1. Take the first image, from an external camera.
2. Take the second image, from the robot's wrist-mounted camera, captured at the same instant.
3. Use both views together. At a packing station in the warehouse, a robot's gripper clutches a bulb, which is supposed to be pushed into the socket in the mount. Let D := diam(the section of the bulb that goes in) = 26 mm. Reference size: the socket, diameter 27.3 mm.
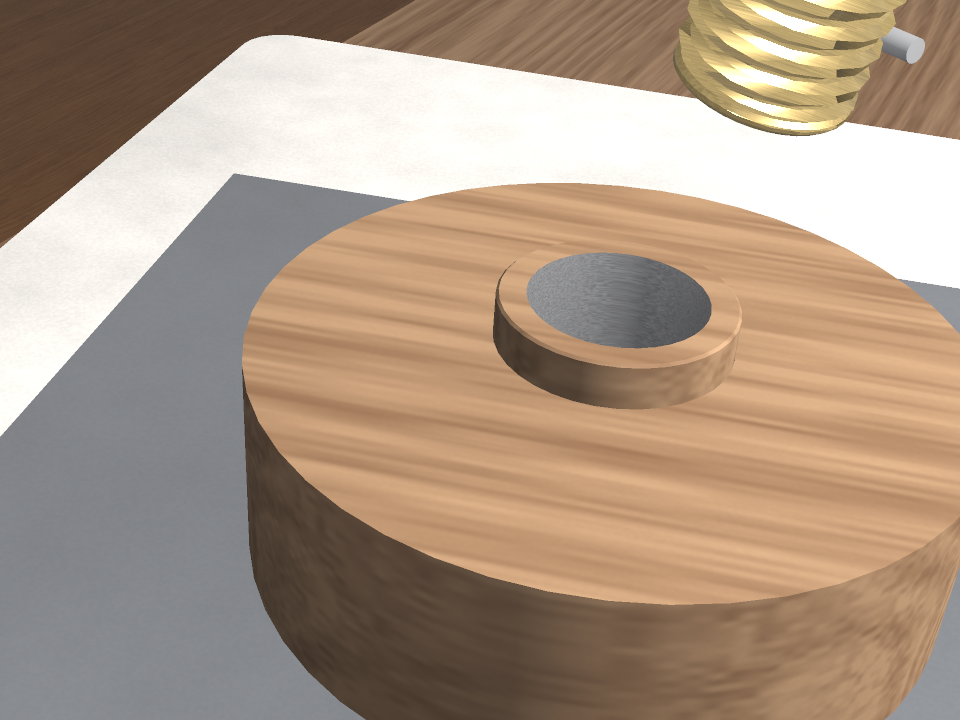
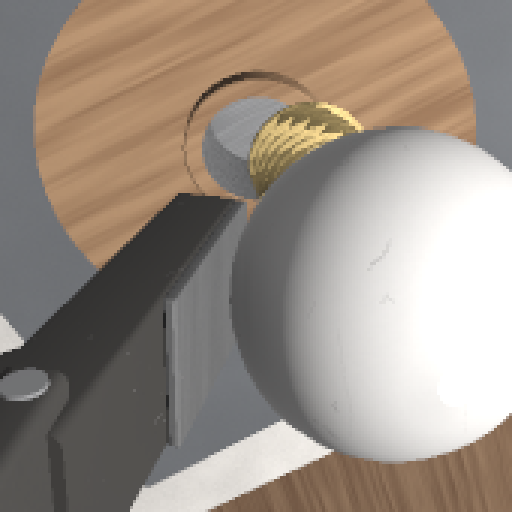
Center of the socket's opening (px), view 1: (618, 297)
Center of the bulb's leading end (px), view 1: (759, 85)
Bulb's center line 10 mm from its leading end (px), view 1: (786, 20)
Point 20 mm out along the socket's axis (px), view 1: (635, 174)
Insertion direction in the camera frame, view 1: [-0.06, 0.84, 0.55]
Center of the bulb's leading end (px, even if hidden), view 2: (307, 156)
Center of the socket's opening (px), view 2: (259, 149)
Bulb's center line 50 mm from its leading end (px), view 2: (384, 268)
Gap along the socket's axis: 33.4 mm
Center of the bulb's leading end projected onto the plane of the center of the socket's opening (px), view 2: (303, 106)
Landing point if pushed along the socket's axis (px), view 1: (722, 297)

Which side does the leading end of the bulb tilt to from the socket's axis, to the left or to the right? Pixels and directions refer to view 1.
Left

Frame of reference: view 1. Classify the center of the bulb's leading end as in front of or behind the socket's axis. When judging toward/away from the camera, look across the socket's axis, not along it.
Behind

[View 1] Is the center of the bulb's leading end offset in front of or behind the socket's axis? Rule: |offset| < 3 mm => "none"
Behind

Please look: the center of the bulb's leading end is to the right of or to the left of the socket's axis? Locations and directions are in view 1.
Right

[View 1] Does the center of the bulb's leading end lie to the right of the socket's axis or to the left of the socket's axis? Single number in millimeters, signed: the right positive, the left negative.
15.0

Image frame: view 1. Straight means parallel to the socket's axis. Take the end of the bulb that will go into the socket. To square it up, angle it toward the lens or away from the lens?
Toward the lens

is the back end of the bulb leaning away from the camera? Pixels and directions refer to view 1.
no

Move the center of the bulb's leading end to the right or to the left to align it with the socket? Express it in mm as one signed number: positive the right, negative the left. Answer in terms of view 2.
-10.7

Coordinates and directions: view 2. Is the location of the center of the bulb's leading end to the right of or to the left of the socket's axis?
Right

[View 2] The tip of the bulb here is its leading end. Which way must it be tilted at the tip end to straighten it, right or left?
right

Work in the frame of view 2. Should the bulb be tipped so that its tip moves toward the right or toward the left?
Its tip should move toward the right.
